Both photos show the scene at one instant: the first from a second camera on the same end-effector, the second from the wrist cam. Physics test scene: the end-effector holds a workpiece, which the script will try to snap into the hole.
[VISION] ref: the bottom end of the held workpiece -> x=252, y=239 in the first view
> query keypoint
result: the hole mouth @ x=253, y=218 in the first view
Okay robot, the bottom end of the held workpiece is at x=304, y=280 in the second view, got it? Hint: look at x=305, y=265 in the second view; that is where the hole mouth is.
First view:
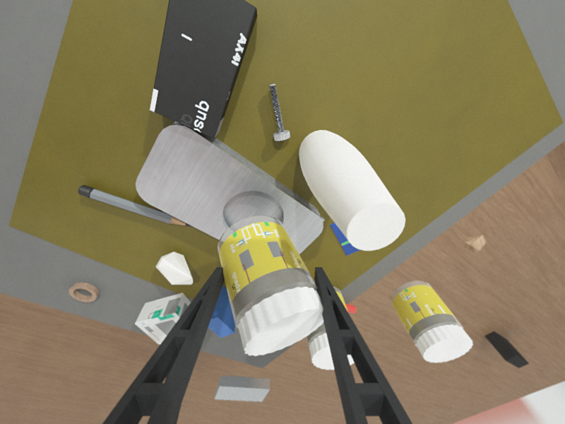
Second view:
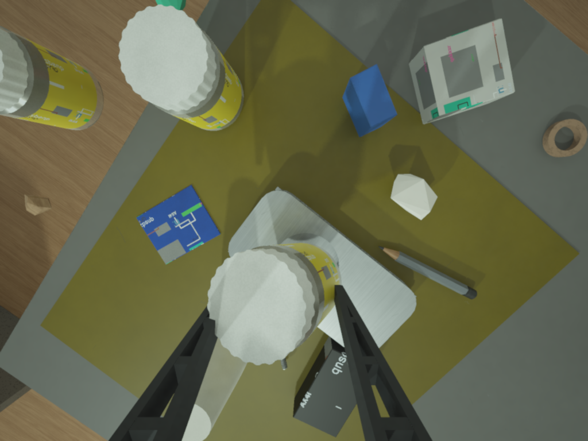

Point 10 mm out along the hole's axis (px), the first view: x=253, y=225
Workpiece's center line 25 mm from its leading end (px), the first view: x=262, y=267
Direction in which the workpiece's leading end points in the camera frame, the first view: [-0.36, -0.65, 0.67]
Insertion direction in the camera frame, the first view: [-0.07, -0.52, 0.85]
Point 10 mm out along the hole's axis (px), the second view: x=305, y=270
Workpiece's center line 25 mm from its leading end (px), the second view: x=290, y=287
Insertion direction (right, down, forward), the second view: [0.07, -0.16, 0.98]
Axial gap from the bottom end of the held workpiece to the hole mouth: 28.0 mm
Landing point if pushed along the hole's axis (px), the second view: x=305, y=266
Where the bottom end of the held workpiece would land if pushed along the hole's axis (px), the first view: x=253, y=218

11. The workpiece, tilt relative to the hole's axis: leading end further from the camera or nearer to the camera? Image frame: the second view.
Further

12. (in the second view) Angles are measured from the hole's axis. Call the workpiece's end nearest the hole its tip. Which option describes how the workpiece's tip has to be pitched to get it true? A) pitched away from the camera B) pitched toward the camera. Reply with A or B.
B

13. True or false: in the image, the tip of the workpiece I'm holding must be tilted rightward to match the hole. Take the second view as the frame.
False

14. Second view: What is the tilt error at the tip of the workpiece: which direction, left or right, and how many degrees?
Right, 18°

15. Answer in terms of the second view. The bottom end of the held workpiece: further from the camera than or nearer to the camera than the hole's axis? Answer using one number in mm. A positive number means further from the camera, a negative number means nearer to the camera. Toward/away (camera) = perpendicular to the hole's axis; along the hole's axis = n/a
0.3

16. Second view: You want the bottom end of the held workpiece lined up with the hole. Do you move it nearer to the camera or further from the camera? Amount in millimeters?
0.3 mm nearer
